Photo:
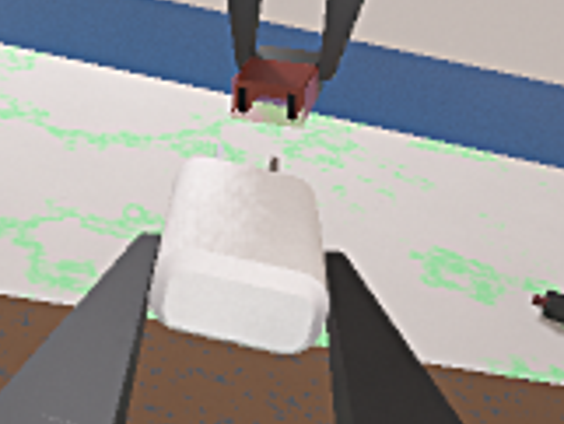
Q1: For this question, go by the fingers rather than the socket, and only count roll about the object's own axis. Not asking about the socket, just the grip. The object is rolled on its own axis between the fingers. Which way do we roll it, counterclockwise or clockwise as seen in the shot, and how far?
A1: Counterclockwise, 8°
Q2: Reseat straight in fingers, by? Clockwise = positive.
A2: -8°
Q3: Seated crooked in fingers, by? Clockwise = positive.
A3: +8°
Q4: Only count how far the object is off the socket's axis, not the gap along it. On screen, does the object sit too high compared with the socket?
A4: No
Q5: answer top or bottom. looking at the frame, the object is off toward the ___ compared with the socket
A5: bottom
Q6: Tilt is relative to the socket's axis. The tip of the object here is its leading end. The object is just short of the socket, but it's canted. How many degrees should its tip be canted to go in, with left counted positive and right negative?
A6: -14°
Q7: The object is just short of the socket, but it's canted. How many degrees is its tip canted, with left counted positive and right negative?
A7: +14°
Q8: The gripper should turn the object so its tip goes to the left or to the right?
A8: So the tip goes to the right.
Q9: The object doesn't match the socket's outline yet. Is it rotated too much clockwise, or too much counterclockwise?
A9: It's rotated too much clockwise.
